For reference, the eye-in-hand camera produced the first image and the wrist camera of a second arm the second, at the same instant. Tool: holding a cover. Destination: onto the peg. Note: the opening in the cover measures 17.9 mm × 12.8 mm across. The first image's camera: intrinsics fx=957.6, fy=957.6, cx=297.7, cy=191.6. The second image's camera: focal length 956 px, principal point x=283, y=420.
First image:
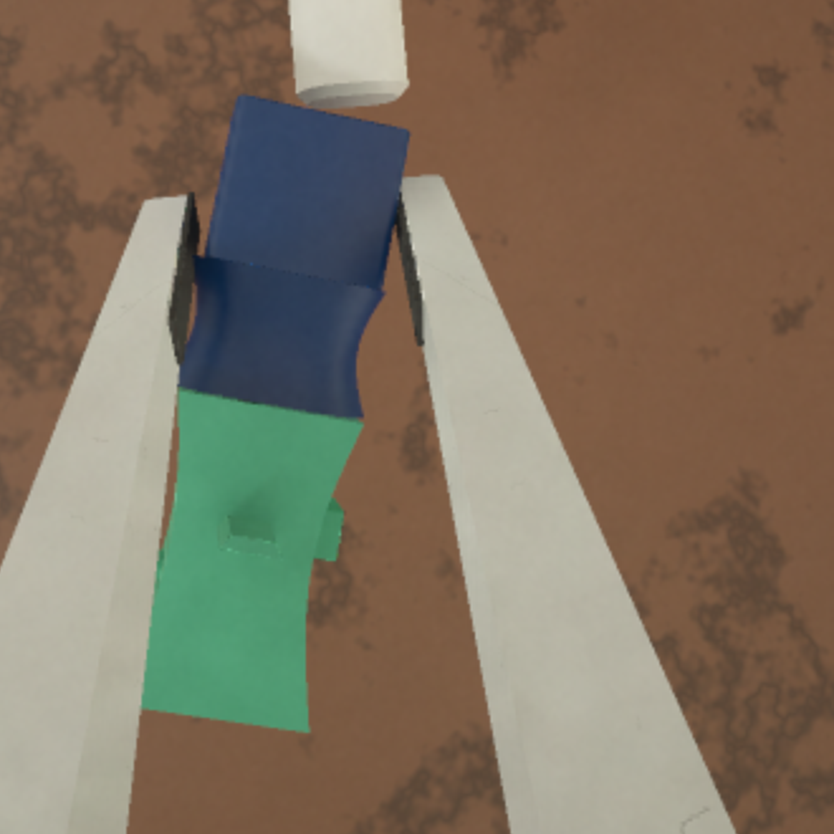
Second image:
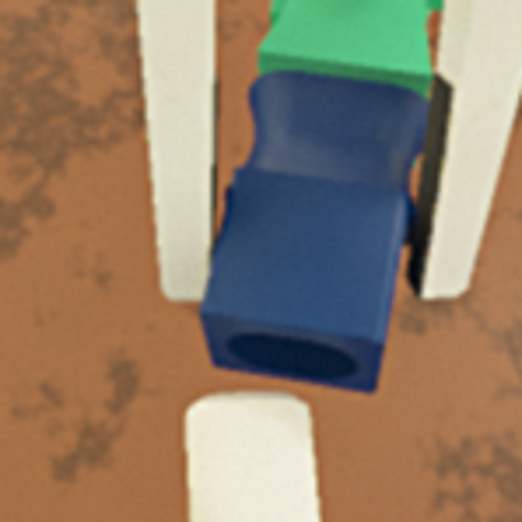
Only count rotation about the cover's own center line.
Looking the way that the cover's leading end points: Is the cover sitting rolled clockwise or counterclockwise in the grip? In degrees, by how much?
clockwise, 9°

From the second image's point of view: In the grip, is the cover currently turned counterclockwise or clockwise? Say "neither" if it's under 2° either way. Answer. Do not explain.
counterclockwise

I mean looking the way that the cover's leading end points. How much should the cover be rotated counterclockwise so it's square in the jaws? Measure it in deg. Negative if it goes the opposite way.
9

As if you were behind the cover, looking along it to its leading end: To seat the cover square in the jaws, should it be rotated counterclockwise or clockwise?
counterclockwise
